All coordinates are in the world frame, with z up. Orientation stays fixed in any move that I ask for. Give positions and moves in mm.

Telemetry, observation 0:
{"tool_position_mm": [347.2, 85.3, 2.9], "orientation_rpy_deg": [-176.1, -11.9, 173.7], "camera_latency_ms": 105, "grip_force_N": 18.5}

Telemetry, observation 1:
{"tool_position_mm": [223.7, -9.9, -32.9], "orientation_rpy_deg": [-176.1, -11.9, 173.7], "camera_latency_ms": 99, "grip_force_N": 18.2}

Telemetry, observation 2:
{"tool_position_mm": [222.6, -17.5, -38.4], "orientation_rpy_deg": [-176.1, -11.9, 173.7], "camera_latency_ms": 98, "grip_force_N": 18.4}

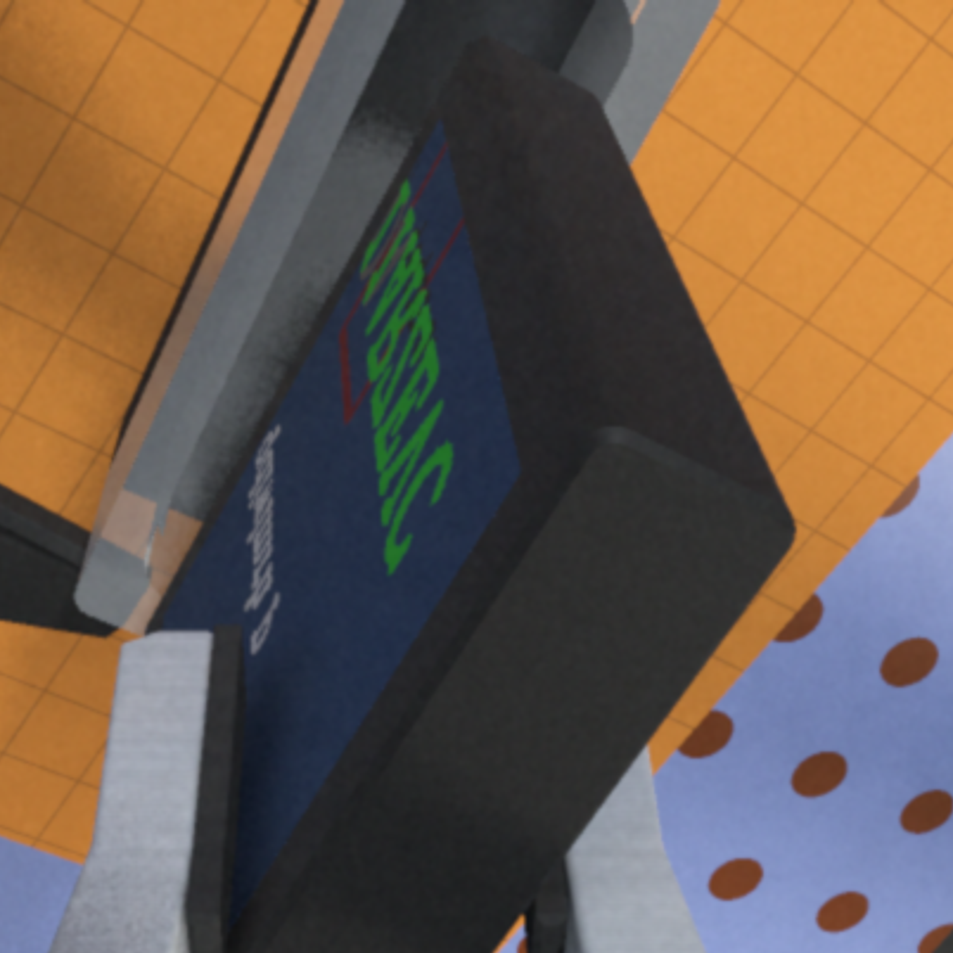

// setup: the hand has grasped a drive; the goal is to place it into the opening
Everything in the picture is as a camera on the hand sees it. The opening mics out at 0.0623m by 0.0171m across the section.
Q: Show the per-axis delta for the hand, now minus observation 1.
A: [-1.1, -7.6, -5.5]
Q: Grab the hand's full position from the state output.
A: [222.6, -17.5, -38.4]
